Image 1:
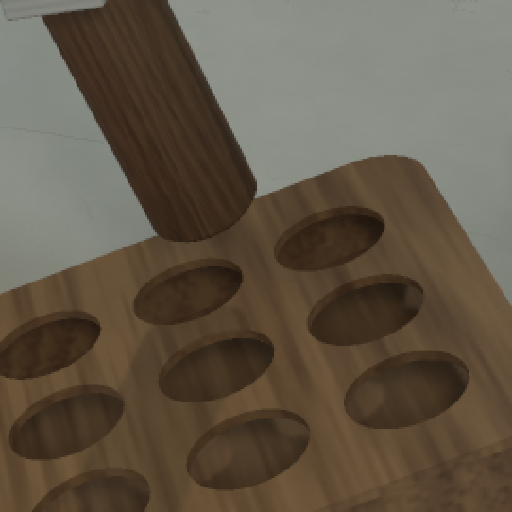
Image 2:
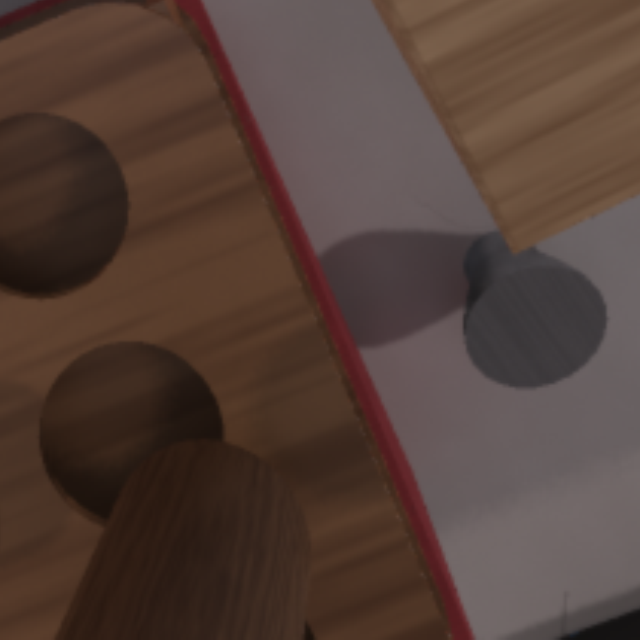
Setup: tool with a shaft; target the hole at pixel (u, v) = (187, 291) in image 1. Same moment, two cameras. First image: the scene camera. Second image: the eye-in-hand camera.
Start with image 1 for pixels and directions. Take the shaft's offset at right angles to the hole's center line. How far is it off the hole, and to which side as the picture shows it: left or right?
9.8 mm to the right
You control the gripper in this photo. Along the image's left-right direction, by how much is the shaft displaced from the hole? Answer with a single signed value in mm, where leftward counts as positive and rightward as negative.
-9.8 mm
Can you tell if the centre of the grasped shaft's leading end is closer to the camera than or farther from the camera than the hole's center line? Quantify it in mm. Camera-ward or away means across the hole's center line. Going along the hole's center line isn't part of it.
7.1 mm farther
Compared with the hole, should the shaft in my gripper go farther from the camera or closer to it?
It should go closer to the camera.
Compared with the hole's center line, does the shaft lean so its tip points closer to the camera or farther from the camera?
farther
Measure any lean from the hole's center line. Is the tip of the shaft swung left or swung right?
It's swung right.
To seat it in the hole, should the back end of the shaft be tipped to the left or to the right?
right
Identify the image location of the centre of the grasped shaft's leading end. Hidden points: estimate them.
[207, 209]
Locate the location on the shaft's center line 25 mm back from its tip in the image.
[161, 119]
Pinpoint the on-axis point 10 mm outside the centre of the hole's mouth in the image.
[173, 251]
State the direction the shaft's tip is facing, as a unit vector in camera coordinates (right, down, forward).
[0.39, 0.77, 0.51]
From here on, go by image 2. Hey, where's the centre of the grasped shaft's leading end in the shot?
[211, 539]
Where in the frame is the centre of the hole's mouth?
[131, 436]
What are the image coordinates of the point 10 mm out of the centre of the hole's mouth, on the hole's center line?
[127, 471]
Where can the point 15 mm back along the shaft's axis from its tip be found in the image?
[196, 596]
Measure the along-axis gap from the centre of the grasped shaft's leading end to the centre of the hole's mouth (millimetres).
12.7
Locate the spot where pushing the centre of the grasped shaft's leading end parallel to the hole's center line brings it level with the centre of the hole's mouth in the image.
[210, 489]
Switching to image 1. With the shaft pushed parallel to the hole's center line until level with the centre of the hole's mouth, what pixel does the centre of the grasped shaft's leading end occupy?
[225, 259]
